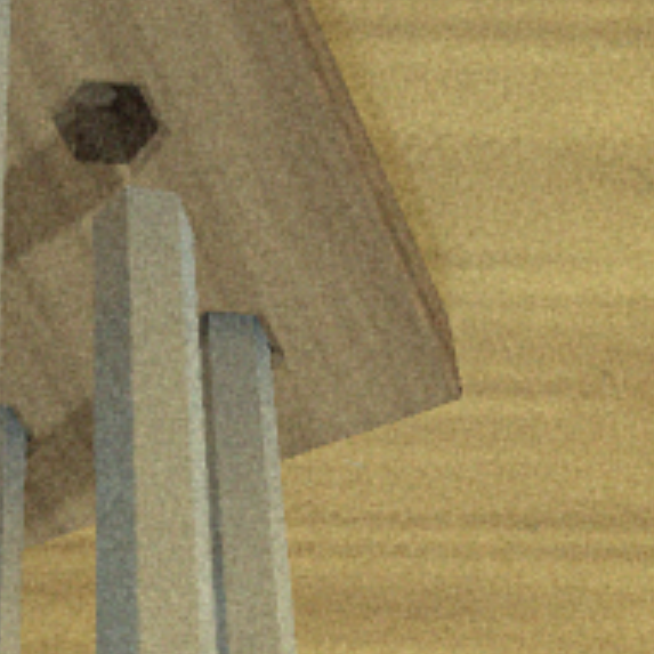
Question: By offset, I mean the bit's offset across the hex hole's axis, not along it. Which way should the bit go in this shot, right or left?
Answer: It should go left.

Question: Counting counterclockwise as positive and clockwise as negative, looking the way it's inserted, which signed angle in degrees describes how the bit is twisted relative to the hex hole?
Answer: -6°

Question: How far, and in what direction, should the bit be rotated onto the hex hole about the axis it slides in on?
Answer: 6 degrees counterclockwise
